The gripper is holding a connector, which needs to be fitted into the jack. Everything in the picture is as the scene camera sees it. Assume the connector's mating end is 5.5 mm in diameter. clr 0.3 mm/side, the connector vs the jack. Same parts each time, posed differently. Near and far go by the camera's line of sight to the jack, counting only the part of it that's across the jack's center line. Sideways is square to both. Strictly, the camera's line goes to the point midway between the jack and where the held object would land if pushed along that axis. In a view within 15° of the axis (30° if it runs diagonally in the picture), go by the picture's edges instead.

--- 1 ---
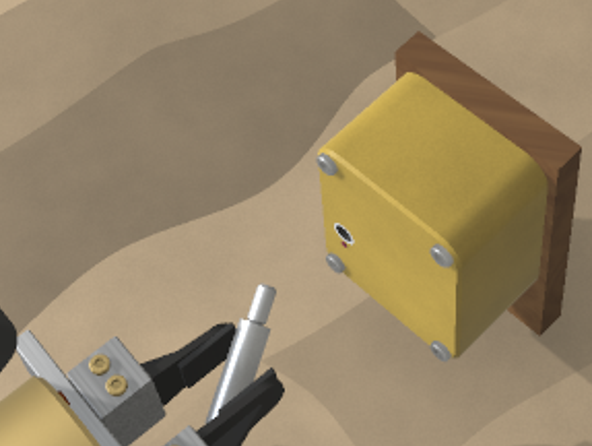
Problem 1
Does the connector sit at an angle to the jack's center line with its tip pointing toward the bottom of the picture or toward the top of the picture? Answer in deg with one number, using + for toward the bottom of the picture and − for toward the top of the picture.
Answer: -29
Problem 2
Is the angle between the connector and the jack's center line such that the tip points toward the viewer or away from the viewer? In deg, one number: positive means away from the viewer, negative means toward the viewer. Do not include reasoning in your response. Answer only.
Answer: -17
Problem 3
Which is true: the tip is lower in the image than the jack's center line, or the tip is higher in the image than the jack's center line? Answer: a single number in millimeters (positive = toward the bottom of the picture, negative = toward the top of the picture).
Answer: -3.6
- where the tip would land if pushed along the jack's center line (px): x=334, y=225

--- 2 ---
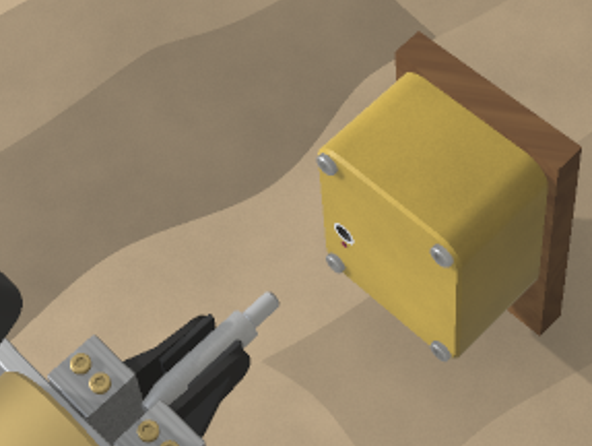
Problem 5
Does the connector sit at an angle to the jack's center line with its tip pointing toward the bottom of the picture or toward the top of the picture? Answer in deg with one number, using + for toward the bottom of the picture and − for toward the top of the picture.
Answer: 0
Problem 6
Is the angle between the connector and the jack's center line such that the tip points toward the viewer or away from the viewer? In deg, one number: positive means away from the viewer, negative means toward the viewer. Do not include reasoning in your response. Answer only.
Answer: 0
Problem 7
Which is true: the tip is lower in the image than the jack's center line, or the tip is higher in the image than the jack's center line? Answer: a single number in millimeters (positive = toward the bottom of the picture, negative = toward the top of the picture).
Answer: 0.0
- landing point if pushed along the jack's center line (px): x=343, y=233

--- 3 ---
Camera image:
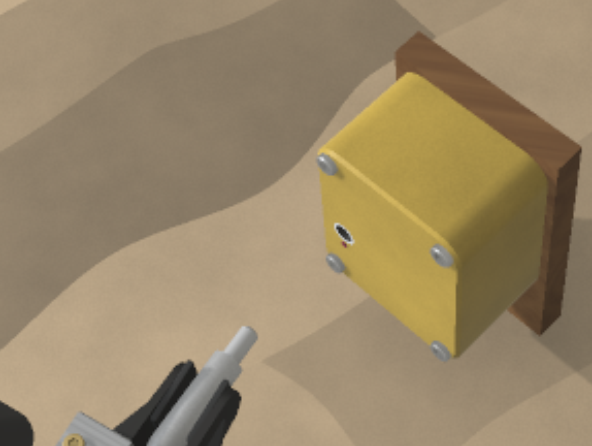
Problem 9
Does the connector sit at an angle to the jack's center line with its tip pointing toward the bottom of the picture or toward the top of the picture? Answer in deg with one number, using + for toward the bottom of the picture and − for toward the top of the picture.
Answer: -10
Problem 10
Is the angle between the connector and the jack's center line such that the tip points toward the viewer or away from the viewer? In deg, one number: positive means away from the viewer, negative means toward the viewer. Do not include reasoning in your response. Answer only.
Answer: 5
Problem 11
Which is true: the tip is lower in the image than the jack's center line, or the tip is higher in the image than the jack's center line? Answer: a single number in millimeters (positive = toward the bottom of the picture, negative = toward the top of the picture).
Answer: 2.4
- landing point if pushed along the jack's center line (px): x=350, y=239

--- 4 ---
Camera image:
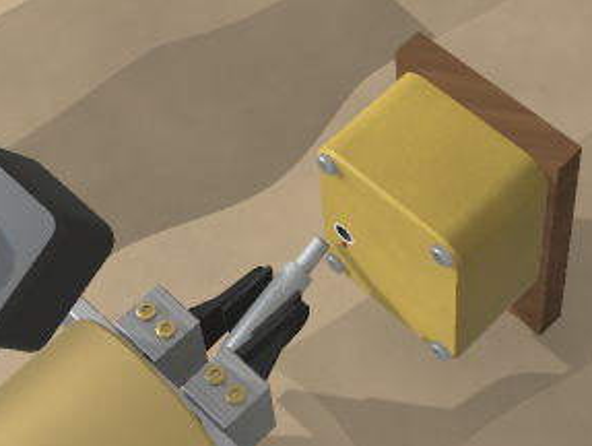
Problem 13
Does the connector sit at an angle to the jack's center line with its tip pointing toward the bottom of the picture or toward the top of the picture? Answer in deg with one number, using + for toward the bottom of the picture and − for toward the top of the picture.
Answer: -9
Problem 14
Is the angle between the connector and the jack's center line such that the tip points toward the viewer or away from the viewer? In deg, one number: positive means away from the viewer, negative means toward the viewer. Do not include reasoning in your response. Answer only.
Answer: -10
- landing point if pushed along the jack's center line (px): x=329, y=235

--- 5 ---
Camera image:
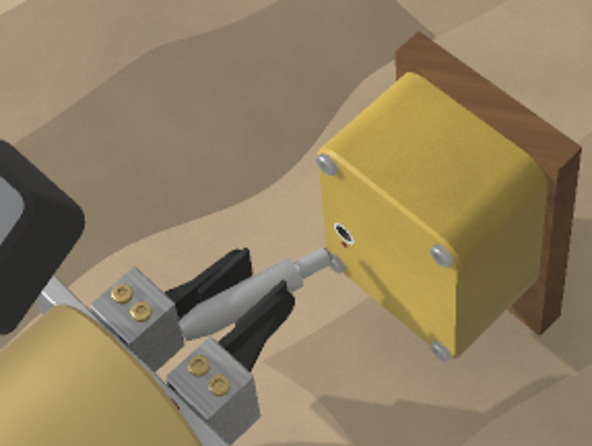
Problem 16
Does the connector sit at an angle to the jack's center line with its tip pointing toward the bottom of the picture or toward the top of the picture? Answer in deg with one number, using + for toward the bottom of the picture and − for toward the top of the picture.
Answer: 14
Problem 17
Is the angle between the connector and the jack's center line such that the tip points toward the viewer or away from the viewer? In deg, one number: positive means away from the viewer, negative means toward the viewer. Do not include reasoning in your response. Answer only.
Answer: -7
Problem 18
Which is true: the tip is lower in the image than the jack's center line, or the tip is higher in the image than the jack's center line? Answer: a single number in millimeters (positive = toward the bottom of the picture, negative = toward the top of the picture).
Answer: 1.5
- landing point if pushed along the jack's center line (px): x=343, y=241
